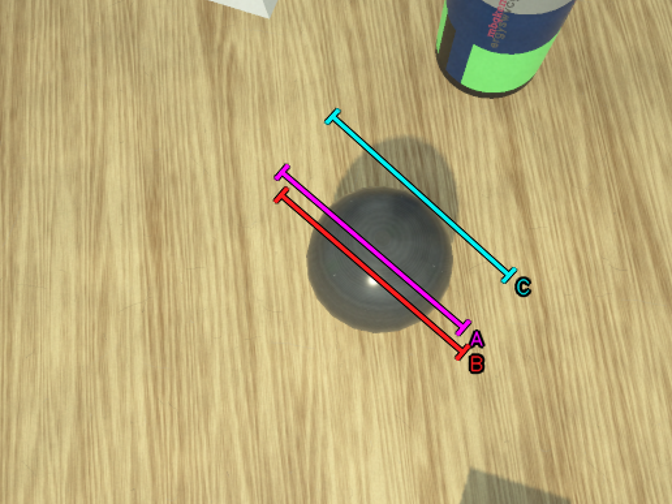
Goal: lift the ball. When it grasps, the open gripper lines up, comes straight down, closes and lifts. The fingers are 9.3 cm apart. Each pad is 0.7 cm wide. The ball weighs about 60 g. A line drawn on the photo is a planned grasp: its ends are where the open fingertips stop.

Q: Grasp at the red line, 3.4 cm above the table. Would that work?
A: Yes
